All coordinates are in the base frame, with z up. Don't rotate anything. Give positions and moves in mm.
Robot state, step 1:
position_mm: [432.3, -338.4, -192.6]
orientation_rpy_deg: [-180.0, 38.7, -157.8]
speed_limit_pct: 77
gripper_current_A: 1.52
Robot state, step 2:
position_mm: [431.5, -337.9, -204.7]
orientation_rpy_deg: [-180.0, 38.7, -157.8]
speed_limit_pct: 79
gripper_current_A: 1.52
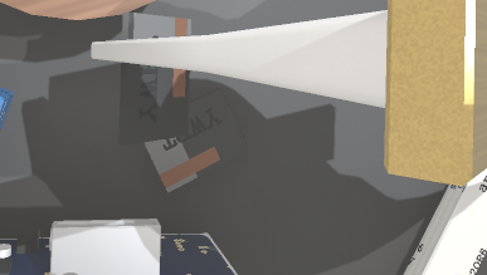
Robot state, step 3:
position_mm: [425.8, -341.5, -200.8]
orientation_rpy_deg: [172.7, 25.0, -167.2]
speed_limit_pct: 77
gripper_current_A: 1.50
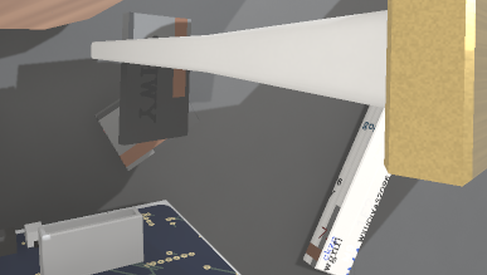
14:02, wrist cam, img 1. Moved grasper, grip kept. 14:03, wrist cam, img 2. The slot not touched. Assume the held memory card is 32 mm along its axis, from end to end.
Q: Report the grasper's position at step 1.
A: [432.3, -338.4, -192.6]
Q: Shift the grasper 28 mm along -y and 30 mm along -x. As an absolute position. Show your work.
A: Now at [425.8, -341.5, -200.8]
Move by [-30.0, -28.0, 0.0]
x: 425.8 - 30.0 = 395.8
y: -341.5 - 28.0 = -369.5
z: -200.8 + 0.0 = -200.8
Final answer: [395.8, -369.5, -200.8]
